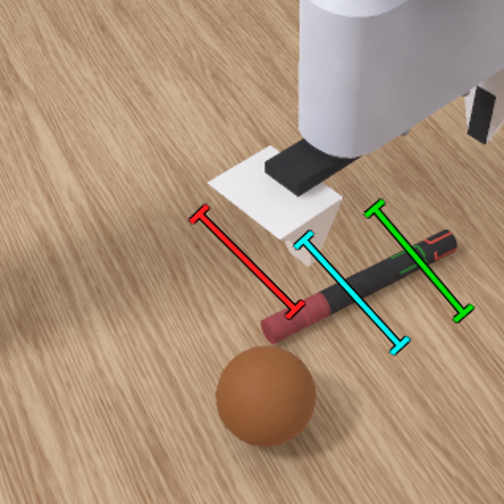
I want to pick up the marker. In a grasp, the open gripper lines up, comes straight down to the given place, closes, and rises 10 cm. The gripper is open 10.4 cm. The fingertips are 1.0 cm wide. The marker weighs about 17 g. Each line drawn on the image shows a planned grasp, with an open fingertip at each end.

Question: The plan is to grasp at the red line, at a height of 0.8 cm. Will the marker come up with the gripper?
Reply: No
